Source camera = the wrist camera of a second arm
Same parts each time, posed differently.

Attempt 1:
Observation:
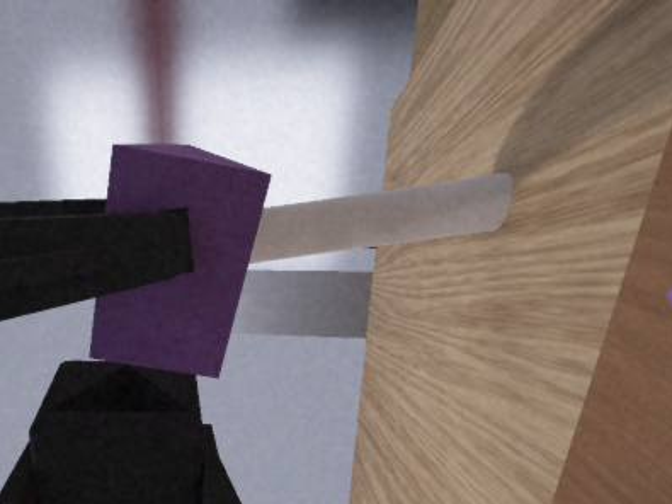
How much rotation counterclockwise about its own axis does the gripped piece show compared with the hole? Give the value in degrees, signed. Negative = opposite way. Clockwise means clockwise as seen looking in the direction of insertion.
0
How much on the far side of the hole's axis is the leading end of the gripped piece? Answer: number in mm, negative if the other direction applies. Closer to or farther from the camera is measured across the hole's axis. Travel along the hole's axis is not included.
-8.2
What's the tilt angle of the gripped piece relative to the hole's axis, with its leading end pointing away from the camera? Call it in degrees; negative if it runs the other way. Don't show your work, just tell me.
5

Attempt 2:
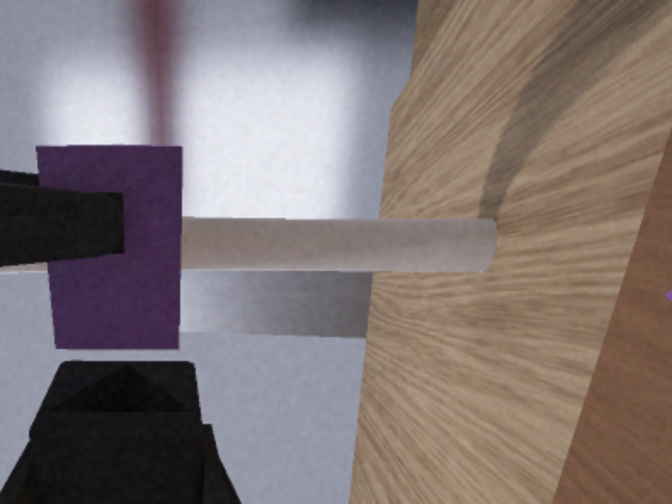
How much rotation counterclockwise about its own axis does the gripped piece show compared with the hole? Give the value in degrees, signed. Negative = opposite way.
0
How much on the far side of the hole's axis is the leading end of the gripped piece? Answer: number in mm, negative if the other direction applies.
-0.3
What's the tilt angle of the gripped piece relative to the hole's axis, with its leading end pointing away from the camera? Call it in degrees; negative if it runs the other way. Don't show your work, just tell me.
0

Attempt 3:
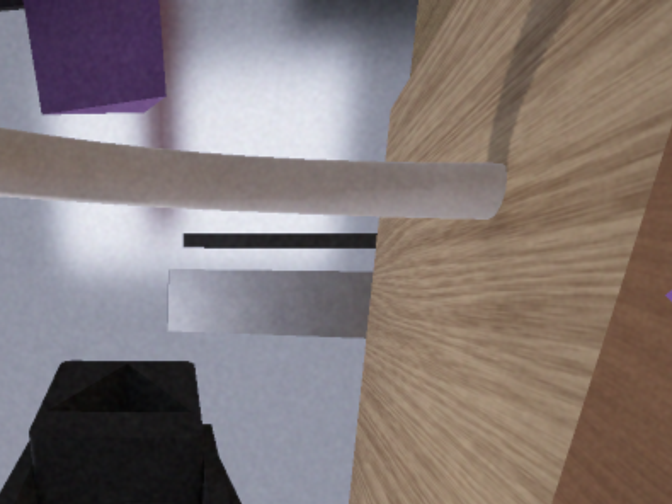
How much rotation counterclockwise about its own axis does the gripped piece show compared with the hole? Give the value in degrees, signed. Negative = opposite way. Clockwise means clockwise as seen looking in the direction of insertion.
-19
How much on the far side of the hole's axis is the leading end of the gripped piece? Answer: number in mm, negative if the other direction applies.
9.7
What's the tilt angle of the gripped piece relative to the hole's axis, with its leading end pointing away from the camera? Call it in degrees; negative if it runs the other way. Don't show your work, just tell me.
-3

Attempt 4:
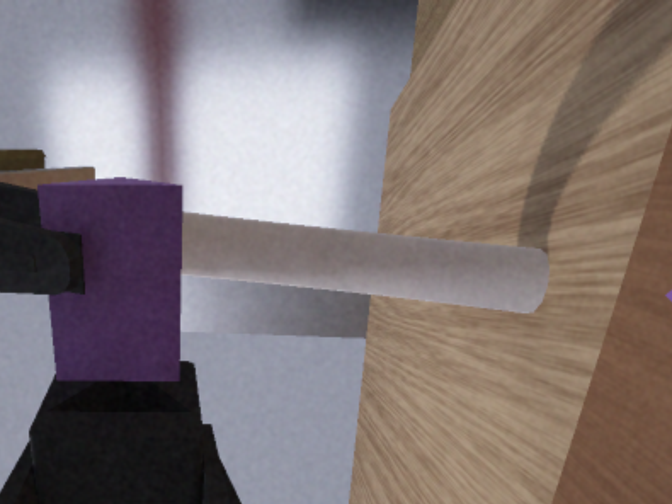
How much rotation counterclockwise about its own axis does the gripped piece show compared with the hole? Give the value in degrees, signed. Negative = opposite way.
-1
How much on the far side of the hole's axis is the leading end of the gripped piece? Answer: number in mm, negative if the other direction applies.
-2.5
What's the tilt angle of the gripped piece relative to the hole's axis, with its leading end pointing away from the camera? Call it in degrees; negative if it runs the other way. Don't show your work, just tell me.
0
